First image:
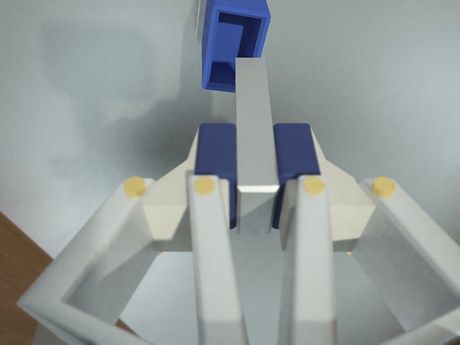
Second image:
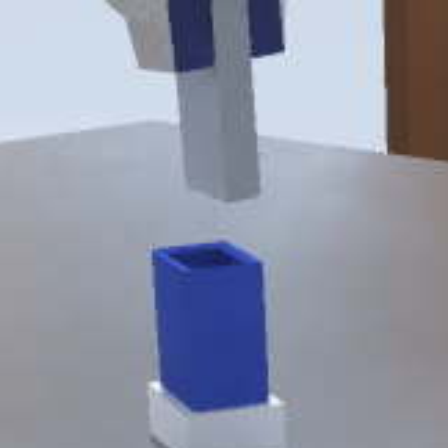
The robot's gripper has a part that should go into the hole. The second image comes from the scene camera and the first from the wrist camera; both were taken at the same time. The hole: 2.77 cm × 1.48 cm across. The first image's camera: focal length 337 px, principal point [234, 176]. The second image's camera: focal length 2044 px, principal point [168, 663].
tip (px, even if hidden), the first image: [248, 84]
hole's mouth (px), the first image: [233, 54]
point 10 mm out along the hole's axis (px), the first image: [235, 69]
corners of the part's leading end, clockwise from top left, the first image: [238, 58], [262, 58], [258, 107], [237, 107]
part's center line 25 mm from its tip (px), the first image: [251, 136]
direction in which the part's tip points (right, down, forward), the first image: [-0.01, -0.79, 0.61]
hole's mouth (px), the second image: [205, 255]
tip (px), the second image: [223, 193]
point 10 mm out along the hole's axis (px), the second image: [203, 215]
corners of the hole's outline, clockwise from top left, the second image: [163, 249], [218, 243], [250, 261], [192, 268]
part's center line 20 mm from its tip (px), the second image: [216, 111]
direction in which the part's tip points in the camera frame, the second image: [0.09, 0.89, 0.44]
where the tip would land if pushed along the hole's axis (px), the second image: [226, 254]
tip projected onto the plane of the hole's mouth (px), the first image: [245, 61]
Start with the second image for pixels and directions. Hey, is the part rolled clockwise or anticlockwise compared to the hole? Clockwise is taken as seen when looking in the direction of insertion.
anticlockwise
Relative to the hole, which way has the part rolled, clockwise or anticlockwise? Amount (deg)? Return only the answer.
11 deg anticlockwise
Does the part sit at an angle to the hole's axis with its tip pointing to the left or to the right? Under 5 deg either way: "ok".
ok
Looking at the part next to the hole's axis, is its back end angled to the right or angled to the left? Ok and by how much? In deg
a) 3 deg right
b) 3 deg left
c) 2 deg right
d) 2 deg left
d
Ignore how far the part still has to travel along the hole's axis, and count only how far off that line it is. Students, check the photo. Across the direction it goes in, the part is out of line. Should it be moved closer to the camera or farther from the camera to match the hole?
Farther
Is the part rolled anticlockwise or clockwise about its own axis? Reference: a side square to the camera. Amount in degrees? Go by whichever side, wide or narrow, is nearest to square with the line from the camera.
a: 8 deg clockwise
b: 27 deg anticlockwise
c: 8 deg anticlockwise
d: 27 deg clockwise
b
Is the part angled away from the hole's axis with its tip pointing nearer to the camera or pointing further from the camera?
further
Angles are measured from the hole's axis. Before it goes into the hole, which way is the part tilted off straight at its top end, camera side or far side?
Camera side
